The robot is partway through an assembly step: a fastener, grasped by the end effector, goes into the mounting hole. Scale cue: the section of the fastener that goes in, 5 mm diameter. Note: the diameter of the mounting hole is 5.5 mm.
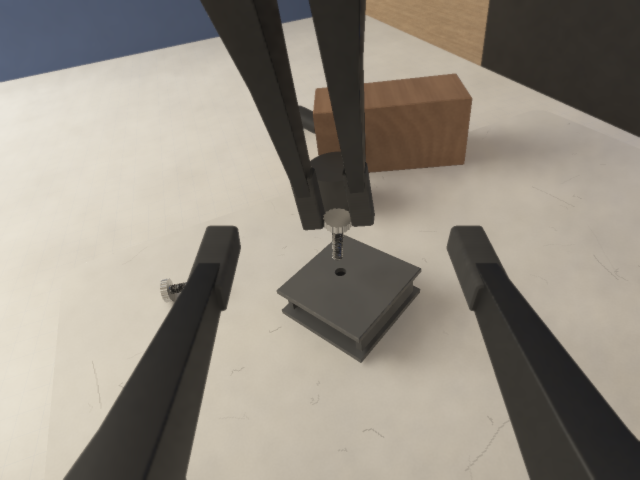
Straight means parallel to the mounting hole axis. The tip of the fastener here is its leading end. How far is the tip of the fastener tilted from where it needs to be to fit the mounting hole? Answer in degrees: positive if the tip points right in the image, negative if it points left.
-5°
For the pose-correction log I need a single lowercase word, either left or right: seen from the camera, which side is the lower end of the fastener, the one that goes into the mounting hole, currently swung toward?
left
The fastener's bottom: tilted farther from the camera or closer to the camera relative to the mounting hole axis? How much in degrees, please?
Farther, 5°
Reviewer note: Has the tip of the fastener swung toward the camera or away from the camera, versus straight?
The tip has swung 5° away from the camera.
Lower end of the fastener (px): (337, 256)
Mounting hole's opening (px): (340, 271)
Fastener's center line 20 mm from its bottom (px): (337, 224)
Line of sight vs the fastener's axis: 42°
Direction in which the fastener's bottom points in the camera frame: [0.02, 0.70, 0.71]
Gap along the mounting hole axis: 9.8 mm
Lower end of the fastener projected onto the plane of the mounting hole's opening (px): (339, 271)
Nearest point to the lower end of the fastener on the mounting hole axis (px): (338, 256)
